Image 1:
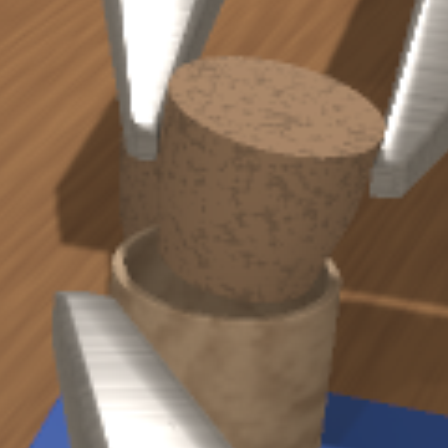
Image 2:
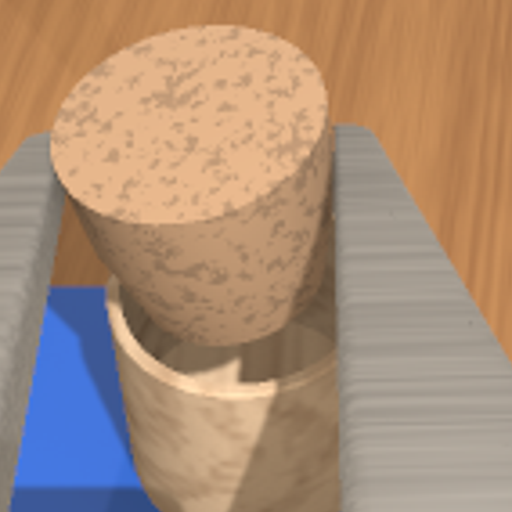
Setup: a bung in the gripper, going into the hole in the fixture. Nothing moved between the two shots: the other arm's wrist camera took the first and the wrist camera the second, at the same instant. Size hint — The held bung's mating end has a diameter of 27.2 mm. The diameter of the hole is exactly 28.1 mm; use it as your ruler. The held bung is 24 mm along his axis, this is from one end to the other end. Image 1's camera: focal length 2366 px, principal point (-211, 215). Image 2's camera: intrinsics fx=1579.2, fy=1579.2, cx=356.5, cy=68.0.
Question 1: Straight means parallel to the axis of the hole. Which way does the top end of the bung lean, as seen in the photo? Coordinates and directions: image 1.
Right
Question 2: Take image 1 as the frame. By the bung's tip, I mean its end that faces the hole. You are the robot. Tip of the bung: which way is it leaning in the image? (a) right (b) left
b
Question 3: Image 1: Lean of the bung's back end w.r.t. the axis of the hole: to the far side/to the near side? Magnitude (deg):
1° to the near side
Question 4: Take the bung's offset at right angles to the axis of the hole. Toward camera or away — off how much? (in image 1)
0.8 mm toward the camera.
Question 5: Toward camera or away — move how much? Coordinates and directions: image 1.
0.8 mm away from the camera.
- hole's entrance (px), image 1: (226, 267)
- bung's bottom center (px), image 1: (235, 261)
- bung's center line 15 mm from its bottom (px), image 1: (261, 165)
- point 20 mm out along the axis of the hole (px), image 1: (240, 135)
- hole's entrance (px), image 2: (243, 282)
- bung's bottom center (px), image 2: (232, 269)
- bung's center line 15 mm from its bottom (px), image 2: (205, 178)
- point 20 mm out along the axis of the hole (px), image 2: (233, 159)
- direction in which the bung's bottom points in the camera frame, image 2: [0.13, 0.73, 0.67]
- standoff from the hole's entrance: 1.5 mm
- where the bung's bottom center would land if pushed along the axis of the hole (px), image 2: (233, 278)
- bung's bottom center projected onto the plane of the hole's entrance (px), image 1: (234, 271)
